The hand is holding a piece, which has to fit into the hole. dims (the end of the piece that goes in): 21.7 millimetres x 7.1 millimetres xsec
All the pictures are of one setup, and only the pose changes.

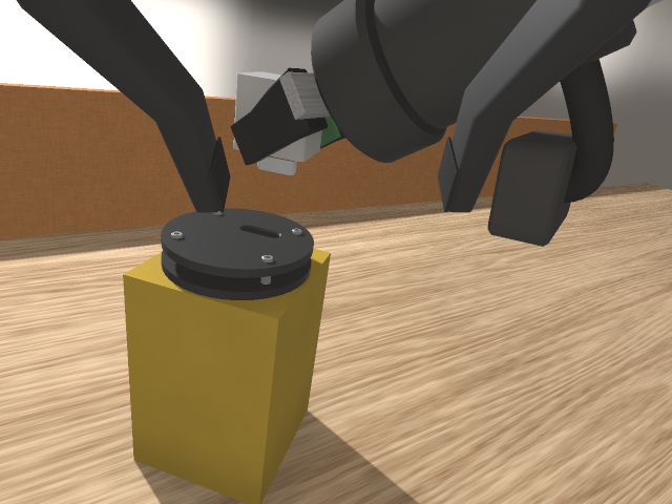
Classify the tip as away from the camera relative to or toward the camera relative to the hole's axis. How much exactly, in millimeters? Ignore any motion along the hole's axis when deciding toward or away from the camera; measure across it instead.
away, 16.6 mm
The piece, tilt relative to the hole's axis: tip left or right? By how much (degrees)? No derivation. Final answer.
0.0°
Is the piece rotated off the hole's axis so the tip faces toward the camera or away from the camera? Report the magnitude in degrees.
0.0°
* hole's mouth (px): (260, 231)
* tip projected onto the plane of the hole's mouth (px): (272, 221)
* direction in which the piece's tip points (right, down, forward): [-0.14, 0.90, 0.41]
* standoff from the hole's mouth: 30.8 mm

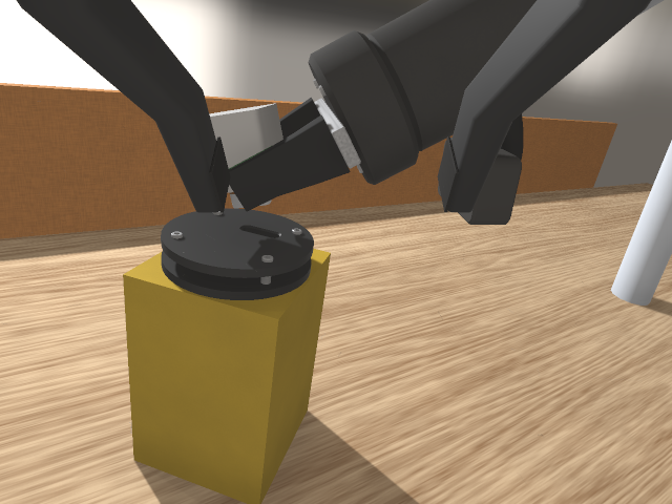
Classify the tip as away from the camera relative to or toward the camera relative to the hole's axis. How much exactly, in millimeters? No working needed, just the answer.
away, 2.1 mm
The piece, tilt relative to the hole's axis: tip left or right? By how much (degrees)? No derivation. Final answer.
right, 16.2°
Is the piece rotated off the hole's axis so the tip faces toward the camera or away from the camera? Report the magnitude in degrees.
toward, 5.7°
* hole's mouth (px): (260, 231)
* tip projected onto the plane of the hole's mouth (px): (250, 229)
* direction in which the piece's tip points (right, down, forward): [0.16, 0.92, 0.35]
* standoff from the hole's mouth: 14.3 mm

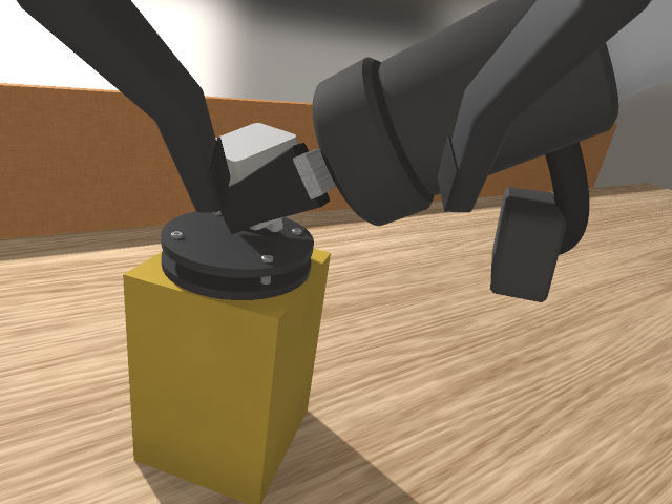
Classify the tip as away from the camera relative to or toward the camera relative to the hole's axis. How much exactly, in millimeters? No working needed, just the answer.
away, 2.4 mm
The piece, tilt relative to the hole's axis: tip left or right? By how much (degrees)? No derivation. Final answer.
right, 16.9°
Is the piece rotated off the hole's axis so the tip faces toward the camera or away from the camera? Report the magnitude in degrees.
away, 8.8°
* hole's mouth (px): (260, 231)
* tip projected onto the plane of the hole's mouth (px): (268, 230)
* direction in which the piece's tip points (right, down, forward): [0.14, 0.82, 0.56]
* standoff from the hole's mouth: 3.7 mm

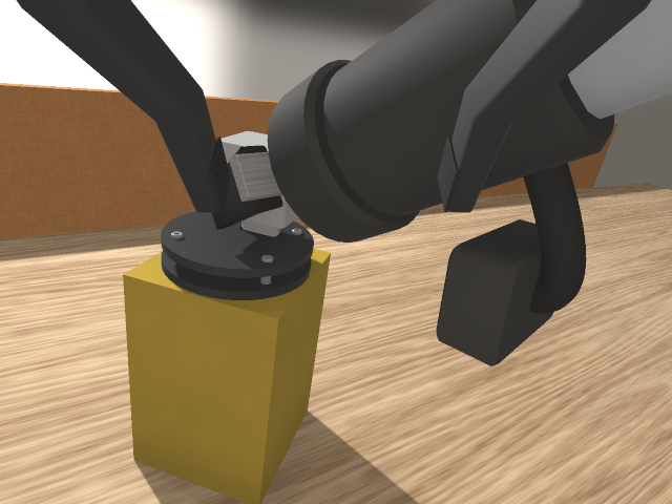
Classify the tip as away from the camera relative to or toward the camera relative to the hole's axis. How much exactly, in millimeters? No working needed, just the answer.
0.0 mm
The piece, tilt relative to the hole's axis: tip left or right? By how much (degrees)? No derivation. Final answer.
0.0°
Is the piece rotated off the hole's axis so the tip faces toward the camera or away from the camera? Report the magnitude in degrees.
0.0°
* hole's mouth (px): (260, 231)
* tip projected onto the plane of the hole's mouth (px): (260, 231)
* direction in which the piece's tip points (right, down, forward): [-0.14, 0.90, 0.41]
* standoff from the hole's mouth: 0.2 mm

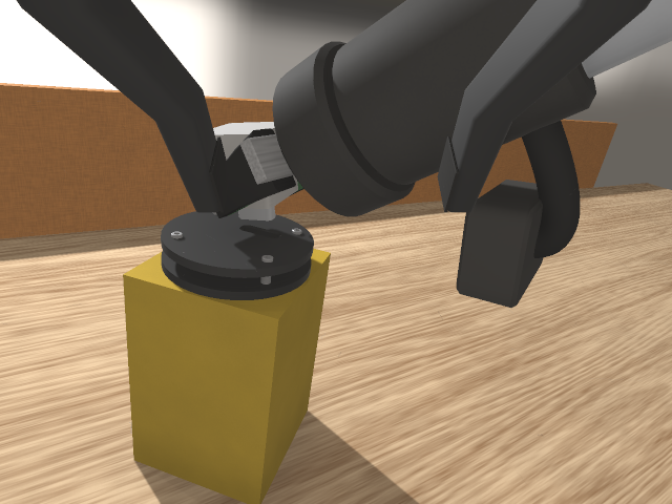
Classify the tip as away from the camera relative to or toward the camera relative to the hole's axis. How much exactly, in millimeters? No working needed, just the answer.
away, 5.0 mm
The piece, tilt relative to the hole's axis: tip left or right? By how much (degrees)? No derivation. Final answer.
right, 12.6°
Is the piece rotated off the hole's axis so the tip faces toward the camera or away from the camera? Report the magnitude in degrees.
toward, 2.0°
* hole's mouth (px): (260, 231)
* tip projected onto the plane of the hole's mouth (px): (256, 227)
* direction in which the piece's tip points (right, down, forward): [0.09, 0.91, 0.40]
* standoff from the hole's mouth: 5.9 mm

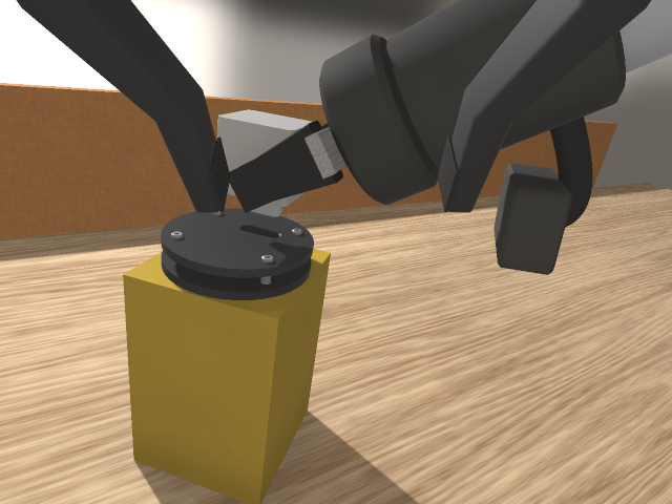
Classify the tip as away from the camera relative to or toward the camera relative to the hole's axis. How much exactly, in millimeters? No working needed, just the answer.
0.0 mm
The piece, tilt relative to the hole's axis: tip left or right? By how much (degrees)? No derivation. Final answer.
0.0°
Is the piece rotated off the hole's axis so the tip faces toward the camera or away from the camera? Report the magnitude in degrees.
0.0°
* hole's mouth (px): (260, 231)
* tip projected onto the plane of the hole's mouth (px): (260, 231)
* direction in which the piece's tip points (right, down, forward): [-0.14, 0.90, 0.41]
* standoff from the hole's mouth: 11.7 mm

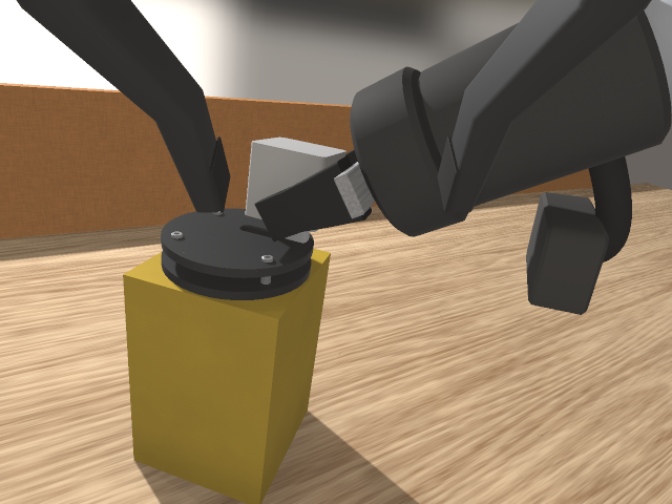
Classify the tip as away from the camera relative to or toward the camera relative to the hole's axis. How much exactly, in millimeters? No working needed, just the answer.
toward, 7.0 mm
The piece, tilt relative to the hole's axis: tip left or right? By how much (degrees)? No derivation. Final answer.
left, 1.3°
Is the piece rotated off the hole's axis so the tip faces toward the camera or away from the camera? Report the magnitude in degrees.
toward, 3.7°
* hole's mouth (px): (260, 231)
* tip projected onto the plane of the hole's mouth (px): (289, 239)
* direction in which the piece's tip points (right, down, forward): [-0.15, 0.93, 0.34]
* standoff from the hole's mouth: 1.1 mm
